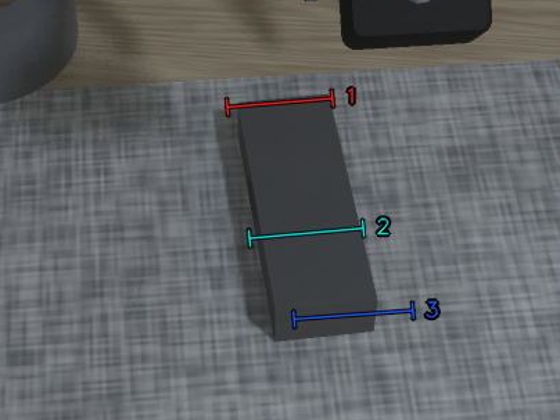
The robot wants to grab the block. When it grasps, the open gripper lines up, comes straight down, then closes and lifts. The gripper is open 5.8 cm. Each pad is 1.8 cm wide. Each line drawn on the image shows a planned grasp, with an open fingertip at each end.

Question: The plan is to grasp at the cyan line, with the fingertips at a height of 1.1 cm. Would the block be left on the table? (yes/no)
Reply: no
